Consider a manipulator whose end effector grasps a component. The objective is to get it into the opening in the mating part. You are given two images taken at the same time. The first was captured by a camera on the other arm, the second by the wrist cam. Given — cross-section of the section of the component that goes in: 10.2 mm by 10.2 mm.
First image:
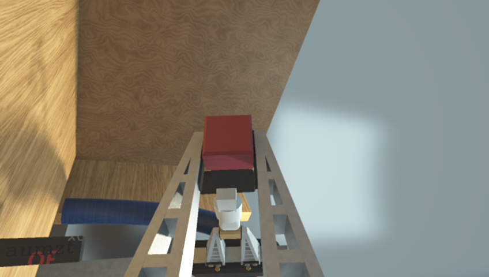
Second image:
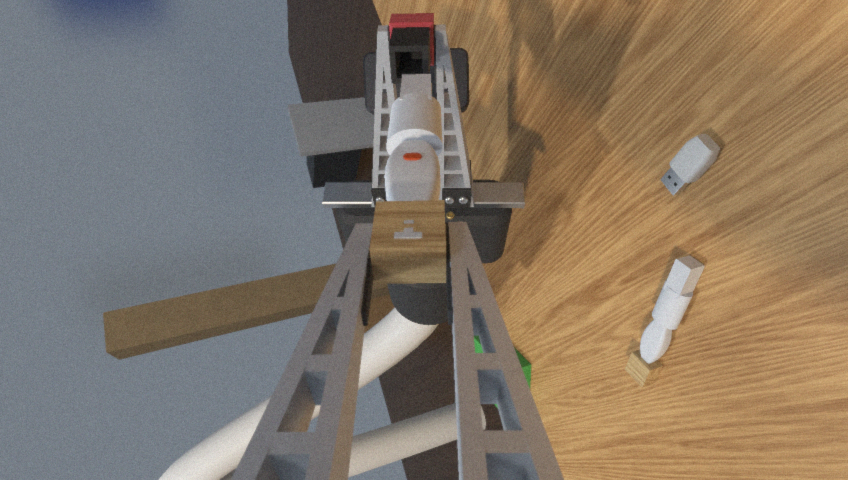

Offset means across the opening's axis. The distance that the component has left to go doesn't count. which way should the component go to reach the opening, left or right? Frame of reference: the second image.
left

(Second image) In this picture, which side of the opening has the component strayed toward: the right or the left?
It has strayed toward the right.

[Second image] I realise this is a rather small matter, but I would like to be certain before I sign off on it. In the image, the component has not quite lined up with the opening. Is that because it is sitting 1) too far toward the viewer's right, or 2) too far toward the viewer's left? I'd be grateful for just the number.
1

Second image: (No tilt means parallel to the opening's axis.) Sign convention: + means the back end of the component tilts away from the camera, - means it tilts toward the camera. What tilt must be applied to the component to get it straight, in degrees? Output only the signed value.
+4

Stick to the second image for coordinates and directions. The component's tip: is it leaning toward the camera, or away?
away

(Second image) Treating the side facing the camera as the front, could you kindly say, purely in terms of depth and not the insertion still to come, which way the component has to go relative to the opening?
Toward the back

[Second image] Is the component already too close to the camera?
Yes
